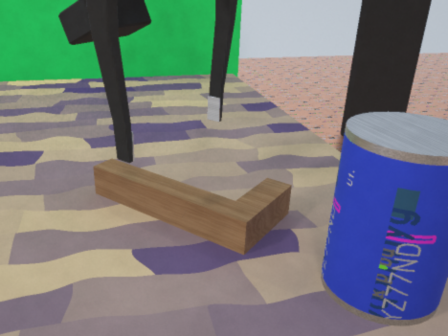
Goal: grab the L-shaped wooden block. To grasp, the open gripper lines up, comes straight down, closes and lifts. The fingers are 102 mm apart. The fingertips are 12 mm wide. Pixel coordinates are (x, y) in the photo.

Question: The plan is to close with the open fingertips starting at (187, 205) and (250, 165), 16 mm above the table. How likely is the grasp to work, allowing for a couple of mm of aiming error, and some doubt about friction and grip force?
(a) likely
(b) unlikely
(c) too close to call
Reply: b
